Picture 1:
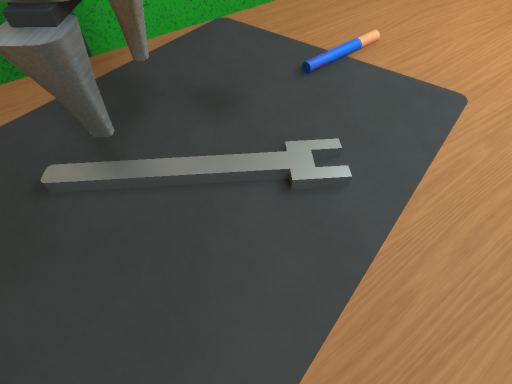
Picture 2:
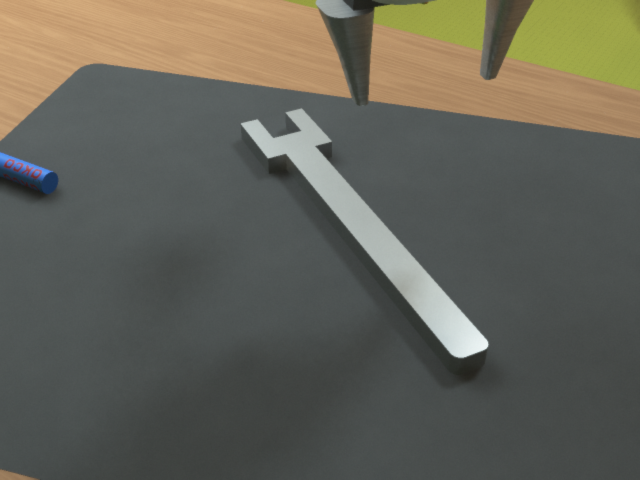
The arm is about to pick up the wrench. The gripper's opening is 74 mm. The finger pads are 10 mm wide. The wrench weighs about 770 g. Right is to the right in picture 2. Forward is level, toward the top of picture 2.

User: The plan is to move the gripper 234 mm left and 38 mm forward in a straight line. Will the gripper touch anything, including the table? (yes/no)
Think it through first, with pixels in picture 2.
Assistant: Path of the gripper's tip: [425, 89] to [31, 60]
Height above the table: 110 mm to 110 mm
Nothing is in the way.
Answer: no
